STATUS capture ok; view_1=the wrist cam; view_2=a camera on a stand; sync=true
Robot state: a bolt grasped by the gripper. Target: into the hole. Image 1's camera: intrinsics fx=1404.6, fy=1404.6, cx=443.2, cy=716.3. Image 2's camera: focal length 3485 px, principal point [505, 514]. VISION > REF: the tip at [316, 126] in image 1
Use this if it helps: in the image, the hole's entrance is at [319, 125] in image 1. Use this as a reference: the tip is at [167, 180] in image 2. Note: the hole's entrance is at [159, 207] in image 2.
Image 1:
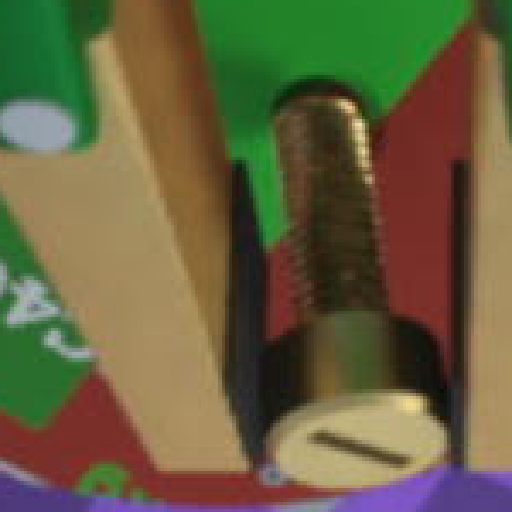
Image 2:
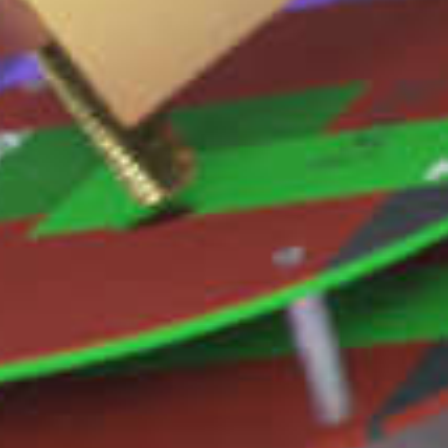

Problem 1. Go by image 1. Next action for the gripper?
Swing the bolt's tail end 11° to the left and 17° nearer to the camera, pivoting on its tip. Move the bolt 1.9 mm further from the camera. Then slide it straight in.
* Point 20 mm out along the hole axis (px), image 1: [309, 242]
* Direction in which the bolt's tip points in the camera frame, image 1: [-0.14, -0.95, 0.27]
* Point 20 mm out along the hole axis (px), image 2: [114, 61]
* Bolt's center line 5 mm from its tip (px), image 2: [146, 151]
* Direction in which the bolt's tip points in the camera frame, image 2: [0.47, 0.68, 0.56]
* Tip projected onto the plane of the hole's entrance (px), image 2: [173, 202]
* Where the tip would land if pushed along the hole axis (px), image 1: [318, 109]
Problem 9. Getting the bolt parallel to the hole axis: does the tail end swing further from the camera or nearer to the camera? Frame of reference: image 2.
Further
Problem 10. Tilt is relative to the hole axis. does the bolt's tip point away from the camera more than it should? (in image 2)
yes
